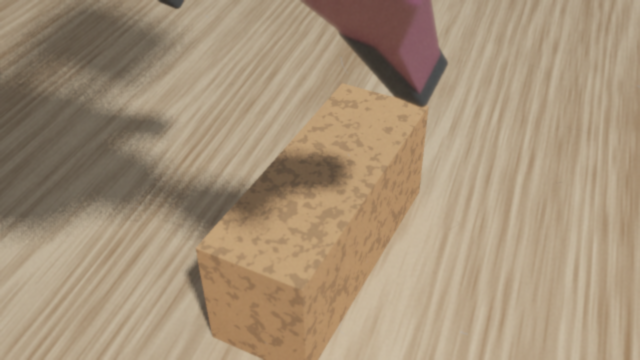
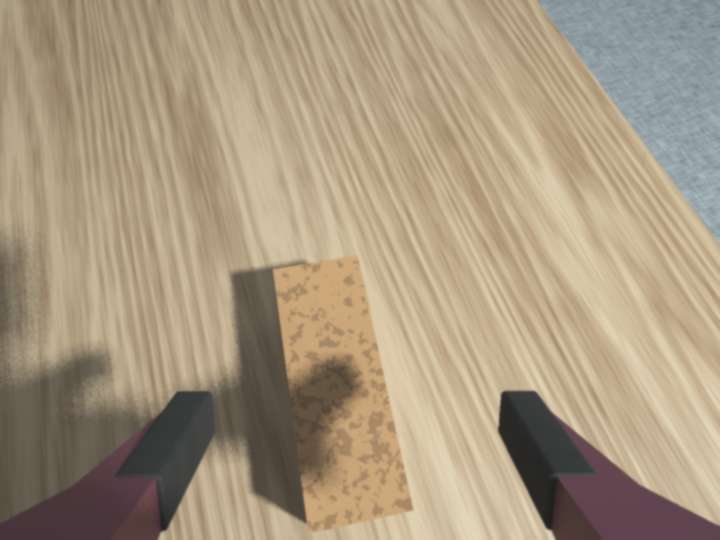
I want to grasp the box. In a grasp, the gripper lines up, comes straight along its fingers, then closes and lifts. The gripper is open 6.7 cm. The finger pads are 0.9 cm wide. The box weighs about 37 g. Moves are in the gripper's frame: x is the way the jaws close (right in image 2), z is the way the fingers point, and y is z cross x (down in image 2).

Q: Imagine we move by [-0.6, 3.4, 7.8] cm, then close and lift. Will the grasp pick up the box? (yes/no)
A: yes

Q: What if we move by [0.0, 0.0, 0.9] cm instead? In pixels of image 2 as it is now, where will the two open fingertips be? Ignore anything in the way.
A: [224, 394] and [489, 394]

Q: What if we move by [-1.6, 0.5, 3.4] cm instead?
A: [194, 368] and [414, 368]

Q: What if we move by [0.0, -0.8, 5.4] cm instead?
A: [257, 309] and [456, 309]

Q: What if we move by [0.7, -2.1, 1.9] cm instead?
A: [256, 303] and [512, 303]
